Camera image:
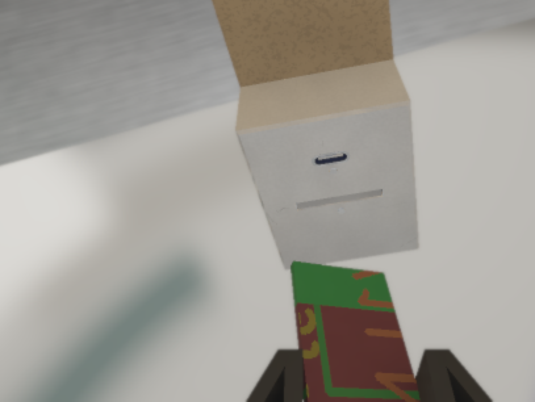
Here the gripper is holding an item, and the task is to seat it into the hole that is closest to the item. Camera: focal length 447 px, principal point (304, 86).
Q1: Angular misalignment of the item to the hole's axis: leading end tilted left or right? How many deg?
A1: Left, 4°

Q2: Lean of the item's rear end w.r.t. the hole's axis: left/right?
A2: Right

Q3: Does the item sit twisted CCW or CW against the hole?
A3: It sits twisted 30° CW.

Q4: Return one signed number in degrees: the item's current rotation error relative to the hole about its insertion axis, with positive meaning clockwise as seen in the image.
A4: 30

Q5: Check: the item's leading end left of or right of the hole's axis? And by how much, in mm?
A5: Left, 3 mm

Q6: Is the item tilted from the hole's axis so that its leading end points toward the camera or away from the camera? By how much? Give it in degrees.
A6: Away, 1°

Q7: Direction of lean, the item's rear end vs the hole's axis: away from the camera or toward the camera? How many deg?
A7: Toward, 1°
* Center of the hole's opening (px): (339, 200)
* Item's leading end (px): (338, 268)
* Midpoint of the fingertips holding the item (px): (360, 370)
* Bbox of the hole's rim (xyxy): [295, 189, 382, 209]
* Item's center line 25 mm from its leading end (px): (360, 381)
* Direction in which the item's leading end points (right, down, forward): [-0.11, -0.55, 0.83]
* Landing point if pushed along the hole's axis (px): (329, 200)
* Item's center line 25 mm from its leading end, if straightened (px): (352, 383)
